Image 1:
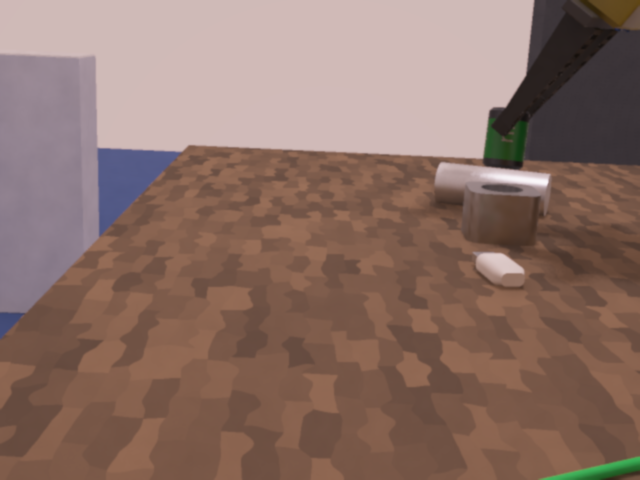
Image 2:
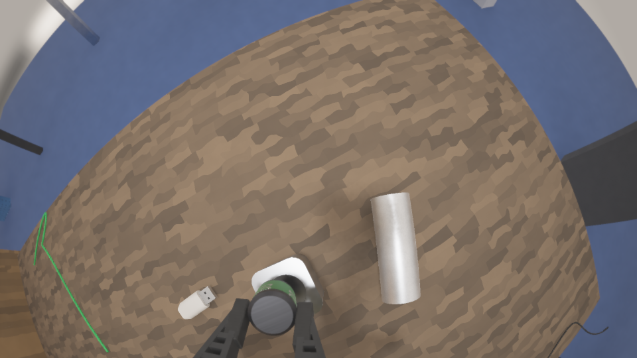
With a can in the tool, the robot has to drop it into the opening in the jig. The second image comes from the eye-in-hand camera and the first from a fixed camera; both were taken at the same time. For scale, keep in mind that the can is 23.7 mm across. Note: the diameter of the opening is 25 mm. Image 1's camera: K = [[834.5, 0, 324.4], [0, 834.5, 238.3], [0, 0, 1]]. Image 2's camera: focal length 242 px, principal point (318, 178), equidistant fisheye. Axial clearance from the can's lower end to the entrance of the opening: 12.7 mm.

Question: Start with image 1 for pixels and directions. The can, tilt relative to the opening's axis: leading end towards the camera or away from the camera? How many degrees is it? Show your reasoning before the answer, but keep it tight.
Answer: If it were straight, the can would be seen about 81° from end-on
It's seen about 90° from end-on
Its rear end leans 90 - 81 = 9° away from the camera, so its leading end points towards the camera
Final answer: 9 degrees towards
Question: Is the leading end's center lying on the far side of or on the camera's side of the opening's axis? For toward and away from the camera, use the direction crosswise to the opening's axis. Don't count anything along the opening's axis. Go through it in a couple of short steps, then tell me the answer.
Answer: Image 1: leading end at (502, 168), opening at (502, 188)
Image 2: leading end at (276, 297), opening at (287, 292)
Let g be the gap along the axis, d the offset away from image 1's camera, and s the offset to the right in image 1
s ≈ -1.3 mm
In image 1 it looks 11.7 mm out along the axis: 0.98 g + 0.18 d = 11.7
In image 2 it looks 6.3 mm out along the axis: 0.31 g - 0.73 d + 0.61 s = 6.3
Solving: g = 12.7 mm, d = -4.3 mm
Final answer: camera's side
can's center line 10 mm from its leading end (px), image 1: (504, 151)
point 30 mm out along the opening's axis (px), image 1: (507, 138)
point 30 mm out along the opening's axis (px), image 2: (277, 305)
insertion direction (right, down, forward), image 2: [0.05, 0.21, 0.98]
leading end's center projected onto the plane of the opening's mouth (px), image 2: (280, 292)
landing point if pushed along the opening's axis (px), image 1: (499, 189)
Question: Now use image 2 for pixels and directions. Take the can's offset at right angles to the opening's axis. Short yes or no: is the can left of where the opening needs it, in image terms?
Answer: Yes
